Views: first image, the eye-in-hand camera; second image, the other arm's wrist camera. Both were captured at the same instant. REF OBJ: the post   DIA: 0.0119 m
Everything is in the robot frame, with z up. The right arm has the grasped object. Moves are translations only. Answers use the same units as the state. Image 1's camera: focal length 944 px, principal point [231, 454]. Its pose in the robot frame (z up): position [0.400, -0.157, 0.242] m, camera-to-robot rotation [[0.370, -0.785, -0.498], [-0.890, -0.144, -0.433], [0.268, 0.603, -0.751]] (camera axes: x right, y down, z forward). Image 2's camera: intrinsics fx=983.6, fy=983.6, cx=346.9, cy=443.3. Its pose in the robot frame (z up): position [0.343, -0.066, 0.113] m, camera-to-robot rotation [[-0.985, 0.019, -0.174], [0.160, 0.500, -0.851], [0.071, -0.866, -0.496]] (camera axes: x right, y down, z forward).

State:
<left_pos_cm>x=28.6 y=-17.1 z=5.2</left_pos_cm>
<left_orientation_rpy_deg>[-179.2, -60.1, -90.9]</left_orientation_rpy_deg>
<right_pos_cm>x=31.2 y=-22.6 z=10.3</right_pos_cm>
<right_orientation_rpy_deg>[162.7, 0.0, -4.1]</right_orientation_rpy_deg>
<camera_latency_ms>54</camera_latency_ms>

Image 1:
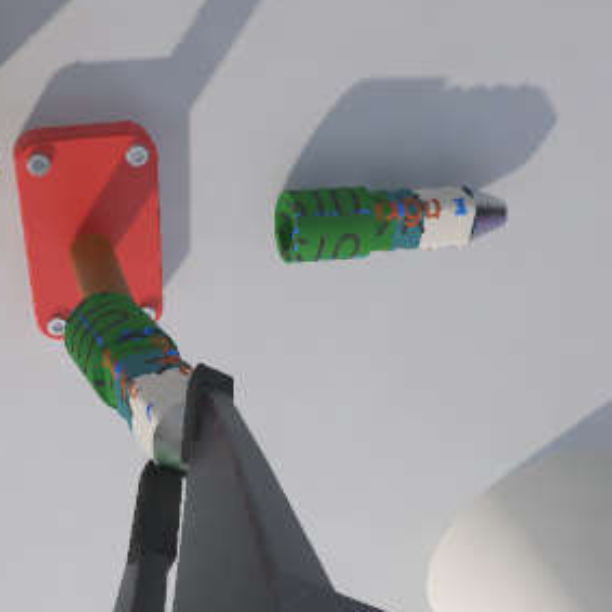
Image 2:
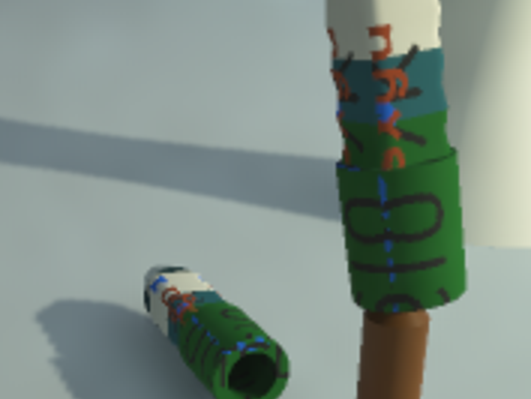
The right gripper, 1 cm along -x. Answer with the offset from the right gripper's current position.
x=-1.0 y=0.0 z=0.0
